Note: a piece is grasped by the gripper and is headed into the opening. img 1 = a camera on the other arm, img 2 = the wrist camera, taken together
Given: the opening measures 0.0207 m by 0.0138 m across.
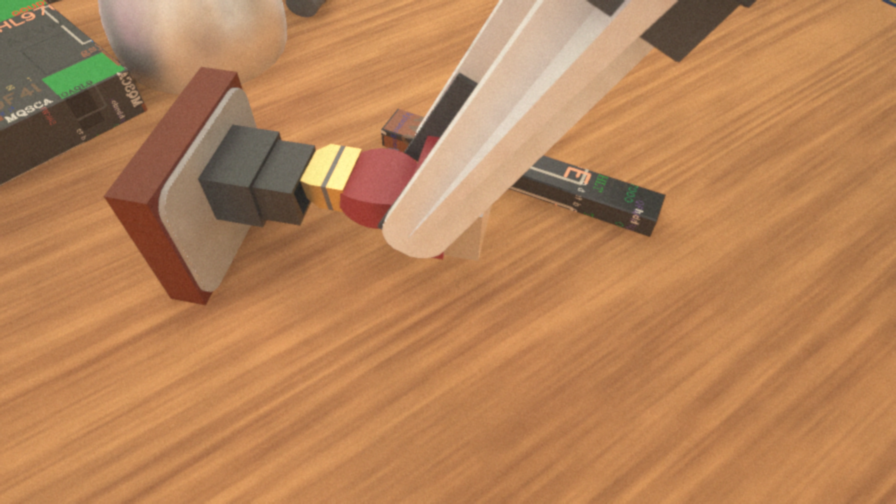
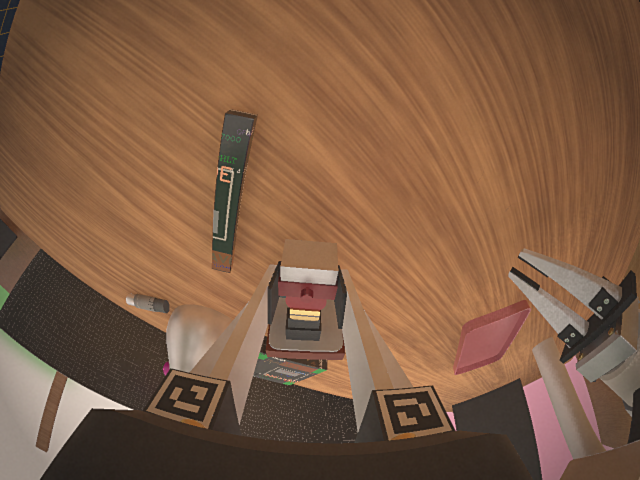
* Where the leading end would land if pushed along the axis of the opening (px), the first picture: [304, 174]
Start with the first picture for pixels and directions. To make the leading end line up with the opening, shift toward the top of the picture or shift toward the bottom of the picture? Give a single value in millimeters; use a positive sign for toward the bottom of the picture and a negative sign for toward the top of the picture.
3.4
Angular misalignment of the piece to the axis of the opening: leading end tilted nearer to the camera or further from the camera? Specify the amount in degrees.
1° further
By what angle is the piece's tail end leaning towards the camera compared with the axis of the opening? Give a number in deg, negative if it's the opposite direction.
1
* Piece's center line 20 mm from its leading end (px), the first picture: [366, 185]
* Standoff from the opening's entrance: 2.2 mm
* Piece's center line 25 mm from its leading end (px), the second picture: [306, 294]
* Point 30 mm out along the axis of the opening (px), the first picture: [390, 198]
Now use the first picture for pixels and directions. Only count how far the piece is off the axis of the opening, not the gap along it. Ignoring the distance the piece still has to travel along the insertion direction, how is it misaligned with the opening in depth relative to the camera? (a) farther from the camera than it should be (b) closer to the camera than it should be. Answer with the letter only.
b
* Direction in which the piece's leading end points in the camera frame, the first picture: [-0.98, -0.18, 0.12]
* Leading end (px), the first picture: [310, 175]
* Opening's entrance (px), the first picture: [307, 185]
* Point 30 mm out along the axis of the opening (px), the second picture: [306, 285]
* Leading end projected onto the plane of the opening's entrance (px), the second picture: [304, 315]
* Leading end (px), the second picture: [304, 314]
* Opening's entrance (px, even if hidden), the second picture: [304, 309]
